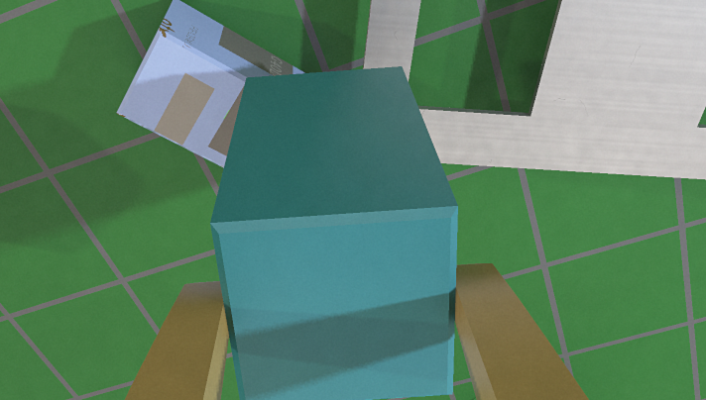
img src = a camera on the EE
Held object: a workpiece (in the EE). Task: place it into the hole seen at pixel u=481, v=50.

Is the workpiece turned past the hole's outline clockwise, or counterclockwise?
counterclockwise
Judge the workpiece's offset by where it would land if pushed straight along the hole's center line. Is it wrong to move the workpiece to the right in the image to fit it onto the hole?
No
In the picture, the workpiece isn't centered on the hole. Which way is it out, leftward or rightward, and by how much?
Leftward, 42.8 mm
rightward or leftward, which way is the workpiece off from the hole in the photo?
leftward
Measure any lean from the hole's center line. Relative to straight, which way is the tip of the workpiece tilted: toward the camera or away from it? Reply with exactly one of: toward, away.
away
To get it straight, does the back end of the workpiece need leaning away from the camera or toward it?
Away from the camera
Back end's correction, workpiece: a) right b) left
b
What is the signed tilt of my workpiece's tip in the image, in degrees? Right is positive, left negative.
-2.0°
